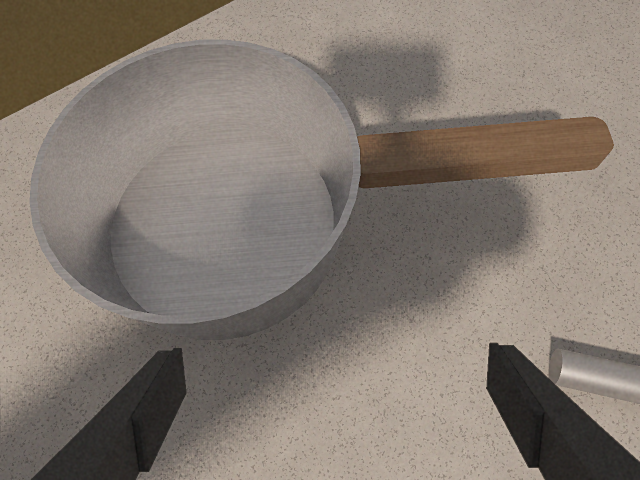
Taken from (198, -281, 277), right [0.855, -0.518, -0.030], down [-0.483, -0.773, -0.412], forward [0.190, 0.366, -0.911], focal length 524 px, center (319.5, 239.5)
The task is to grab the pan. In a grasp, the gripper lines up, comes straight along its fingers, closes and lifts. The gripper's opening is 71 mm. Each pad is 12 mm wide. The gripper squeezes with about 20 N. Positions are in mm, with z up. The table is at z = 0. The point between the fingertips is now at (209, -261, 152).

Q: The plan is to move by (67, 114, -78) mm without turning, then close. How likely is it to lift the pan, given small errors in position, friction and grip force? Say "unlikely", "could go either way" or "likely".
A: unlikely

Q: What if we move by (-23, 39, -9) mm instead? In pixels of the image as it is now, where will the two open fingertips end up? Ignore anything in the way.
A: (55, 295) and (317, 290)

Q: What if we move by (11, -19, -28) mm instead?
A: (277, 426) and (536, 423)

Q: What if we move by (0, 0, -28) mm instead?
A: (210, 388) and (461, 384)
